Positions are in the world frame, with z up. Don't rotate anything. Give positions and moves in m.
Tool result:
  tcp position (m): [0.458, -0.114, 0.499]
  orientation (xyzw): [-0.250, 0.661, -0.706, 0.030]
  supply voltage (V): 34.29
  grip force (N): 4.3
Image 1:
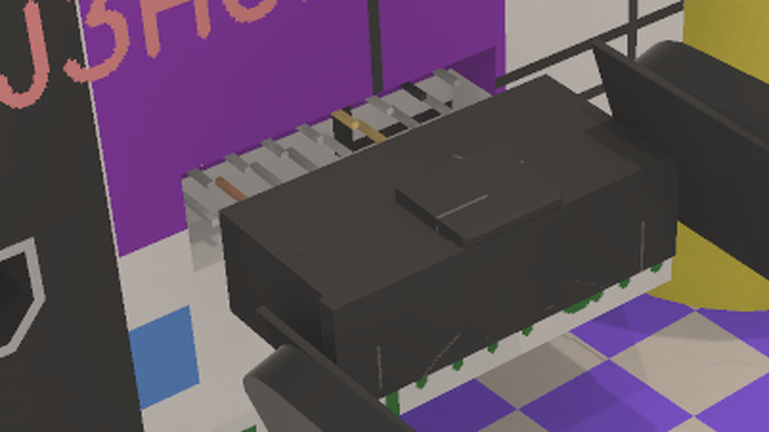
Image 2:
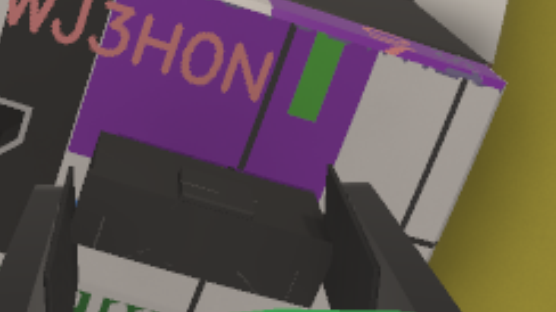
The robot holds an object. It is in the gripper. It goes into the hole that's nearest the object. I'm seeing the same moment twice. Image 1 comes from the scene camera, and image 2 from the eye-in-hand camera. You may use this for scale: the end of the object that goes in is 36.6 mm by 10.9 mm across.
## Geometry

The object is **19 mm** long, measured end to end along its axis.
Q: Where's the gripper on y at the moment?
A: -0.114 m
